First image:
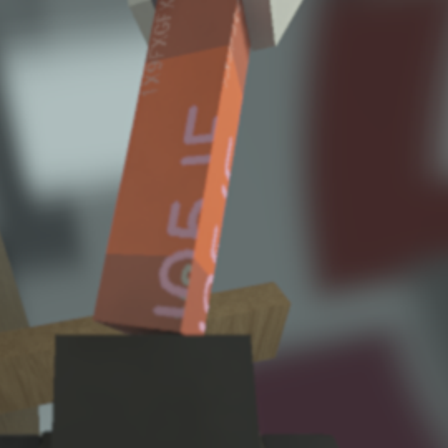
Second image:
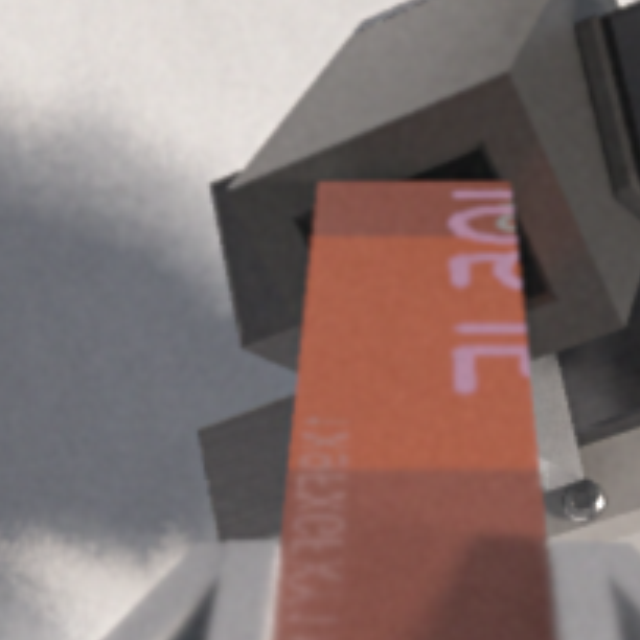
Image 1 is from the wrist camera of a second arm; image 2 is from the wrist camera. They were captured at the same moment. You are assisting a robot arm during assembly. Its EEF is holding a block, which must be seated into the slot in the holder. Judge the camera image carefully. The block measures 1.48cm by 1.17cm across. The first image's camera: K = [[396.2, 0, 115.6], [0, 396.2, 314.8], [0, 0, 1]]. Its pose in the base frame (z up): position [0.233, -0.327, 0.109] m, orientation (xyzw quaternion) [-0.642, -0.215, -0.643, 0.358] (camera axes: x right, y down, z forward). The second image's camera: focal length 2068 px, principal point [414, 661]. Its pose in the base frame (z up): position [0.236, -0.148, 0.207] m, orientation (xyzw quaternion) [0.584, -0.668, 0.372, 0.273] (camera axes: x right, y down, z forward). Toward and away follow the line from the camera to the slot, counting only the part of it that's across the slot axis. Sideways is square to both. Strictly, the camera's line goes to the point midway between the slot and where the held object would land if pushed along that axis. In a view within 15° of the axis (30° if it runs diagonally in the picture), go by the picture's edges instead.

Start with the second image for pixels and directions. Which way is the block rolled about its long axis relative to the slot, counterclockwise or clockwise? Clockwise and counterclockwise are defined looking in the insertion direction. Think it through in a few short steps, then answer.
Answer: Across its tip, its midline runs from [320, 252] to [507, 252]
Matched to the slot, that would run from [331, 291] to [498, 213]
So it's rolled about 26° clockwise
Answer: Clockwise
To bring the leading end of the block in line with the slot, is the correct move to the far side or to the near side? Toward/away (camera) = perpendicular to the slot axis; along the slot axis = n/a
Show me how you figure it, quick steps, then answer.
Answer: The second image: tip at [414, 252], slot at [424, 258]
The first image: tip at [148, 332], slot at [146, 347]
Let g be the gap along the axis, d the offset away from the second image's camera, and s the offset to the right in the second image
s ≈ -1.0 mm
In the second image it looks 0.0 mm out along the axis: 0.43 g + 0.9 d + 0.01 s = 0.0
In the first image it looks 2.4 mm out along the axis: 0.99 g + 0.1 d + 0.12 s = 2.4
Solving: g = 2.7 mm, d = -1.3 mm
Answer: Far side
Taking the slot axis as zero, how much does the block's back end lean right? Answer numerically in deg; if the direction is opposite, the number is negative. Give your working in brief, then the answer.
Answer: Tip at [414, 252]
50 mm back along its center line: [414, 588]
If it were straight, that would be at [234, 576]
The difference has a component of 162.4 px right
At about 16.97 px/mm, that's 162.4 / 16.97 = 9.6 mm
Its back end leans asin(9.6 / 50) = 11° that way, so its tip points left
Answer: 11
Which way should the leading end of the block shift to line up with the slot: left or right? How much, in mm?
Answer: Right, 1.0 mm
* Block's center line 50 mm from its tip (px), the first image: [197, 61]
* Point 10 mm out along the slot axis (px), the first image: [145, 287]
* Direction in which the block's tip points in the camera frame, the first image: [-0.19, 0.97, -0.14]
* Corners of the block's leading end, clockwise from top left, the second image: [318, 181], [509, 181], [505, 321], [322, 321]
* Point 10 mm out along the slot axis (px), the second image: [397, 309]
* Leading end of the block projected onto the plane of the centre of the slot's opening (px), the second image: [421, 239]
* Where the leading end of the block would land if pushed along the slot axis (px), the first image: [148, 349]
